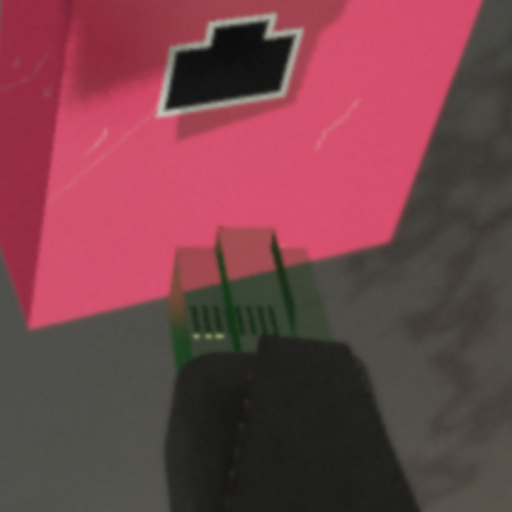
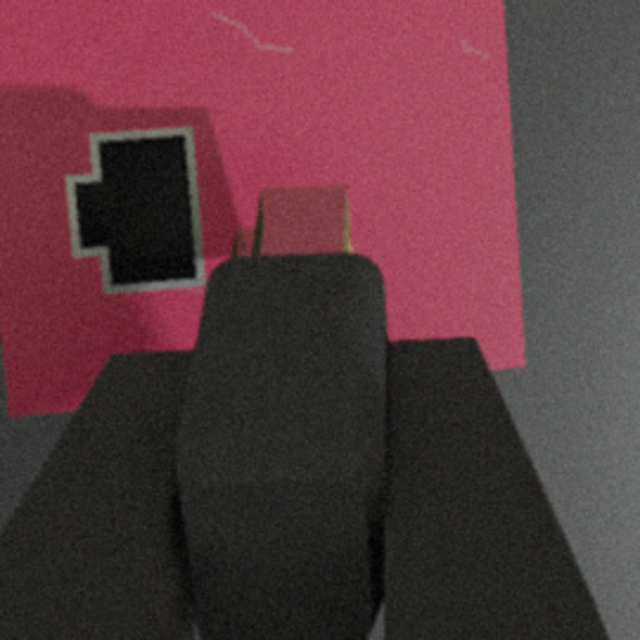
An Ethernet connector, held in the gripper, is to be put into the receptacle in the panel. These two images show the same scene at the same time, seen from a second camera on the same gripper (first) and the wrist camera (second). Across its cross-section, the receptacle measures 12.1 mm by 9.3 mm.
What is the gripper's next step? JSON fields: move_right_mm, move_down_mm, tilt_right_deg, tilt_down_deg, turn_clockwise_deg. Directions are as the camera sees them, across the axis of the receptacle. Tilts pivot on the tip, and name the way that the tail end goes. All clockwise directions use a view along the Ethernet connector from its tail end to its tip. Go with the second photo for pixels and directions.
{"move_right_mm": -12.1, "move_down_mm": -2.2, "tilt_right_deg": 7, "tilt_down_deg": -18, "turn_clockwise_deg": 0}
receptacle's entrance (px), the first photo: (230, 72)
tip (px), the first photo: (236, 273)
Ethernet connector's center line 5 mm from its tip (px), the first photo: (244, 314)
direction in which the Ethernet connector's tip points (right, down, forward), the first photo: [-0.16, -0.46, 0.87]
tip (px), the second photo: (309, 252)
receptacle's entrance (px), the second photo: (148, 210)
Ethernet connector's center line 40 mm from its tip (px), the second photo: (283, 539)
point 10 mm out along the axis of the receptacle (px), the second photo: (149, 224)
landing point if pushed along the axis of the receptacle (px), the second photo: (295, 232)
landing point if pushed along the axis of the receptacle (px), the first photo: (180, 170)
